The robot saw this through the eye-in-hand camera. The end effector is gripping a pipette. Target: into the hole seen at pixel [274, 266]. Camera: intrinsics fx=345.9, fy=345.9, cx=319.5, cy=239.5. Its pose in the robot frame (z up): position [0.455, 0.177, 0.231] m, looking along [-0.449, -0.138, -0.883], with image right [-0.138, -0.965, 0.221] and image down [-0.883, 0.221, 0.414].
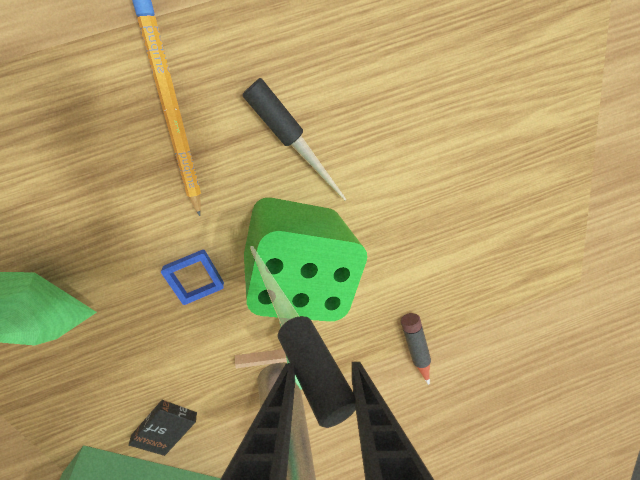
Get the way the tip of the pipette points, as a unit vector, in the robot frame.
[0.28, 0.21, -0.94]
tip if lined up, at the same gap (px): [275, 270]
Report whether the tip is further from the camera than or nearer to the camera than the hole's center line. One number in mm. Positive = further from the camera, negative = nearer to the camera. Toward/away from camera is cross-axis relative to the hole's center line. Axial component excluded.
-15.9
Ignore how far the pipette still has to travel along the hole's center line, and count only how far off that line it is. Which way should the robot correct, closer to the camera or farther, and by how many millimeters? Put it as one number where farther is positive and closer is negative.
+15.9 mm
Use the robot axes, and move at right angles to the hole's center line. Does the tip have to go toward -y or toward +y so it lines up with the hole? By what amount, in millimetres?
-y, 8.8 mm
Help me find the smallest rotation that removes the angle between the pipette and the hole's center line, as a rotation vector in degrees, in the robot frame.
[-12, 16, 0]
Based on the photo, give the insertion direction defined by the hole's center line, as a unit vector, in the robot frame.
[0.00, 0.00, -1.00]
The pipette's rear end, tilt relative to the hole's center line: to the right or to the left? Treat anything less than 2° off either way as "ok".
right
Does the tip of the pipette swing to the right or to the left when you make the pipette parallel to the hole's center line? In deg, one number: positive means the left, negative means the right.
-13
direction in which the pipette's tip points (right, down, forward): [-0.45, -0.59, 0.67]
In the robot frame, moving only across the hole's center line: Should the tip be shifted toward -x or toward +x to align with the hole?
-x
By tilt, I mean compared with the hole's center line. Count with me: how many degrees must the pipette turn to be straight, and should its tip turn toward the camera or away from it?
16 degrees, away from the camera.
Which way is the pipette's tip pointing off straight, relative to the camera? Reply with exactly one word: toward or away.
toward
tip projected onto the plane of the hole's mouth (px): [251, 243]
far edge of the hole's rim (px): [275, 274]
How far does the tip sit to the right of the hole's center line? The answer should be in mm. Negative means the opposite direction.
-9.8
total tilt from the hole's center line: 20°
